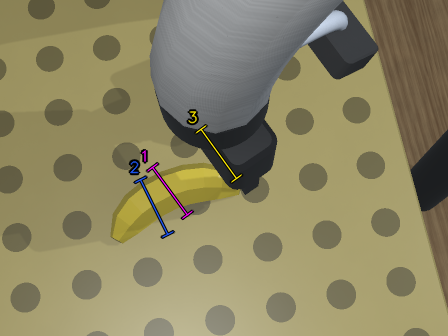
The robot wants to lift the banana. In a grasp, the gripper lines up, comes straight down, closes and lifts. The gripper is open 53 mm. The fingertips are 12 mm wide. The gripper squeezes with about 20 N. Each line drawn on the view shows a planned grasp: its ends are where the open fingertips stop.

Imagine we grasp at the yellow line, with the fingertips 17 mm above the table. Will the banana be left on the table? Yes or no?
Yes
